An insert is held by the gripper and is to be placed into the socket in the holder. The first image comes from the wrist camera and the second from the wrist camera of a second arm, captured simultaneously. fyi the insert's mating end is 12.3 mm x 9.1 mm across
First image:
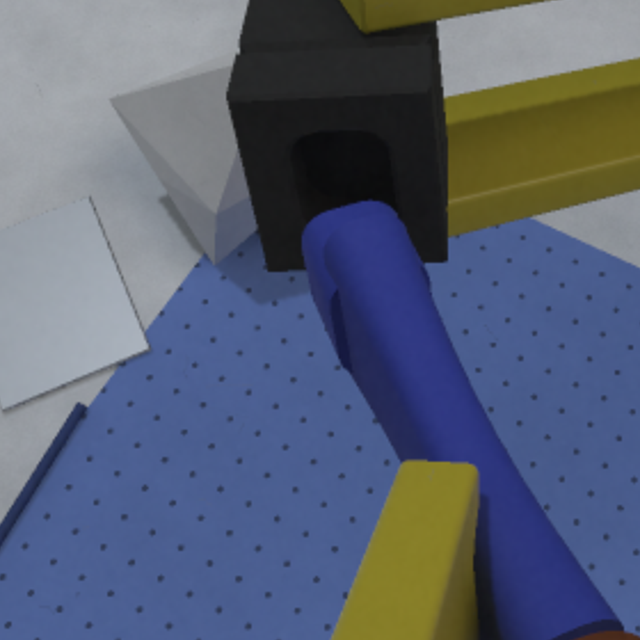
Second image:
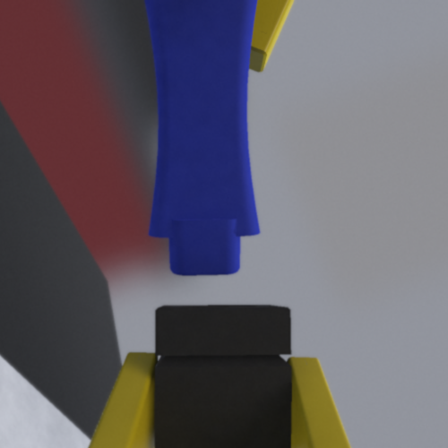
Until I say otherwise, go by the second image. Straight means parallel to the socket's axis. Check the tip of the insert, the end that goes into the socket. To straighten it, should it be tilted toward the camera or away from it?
Toward the camera

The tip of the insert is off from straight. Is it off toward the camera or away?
away

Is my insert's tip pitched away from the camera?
Yes.

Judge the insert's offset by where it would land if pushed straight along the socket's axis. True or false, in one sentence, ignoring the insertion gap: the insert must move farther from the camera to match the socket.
True, it must move farther from the camera.

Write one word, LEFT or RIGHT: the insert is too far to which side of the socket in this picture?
LEFT
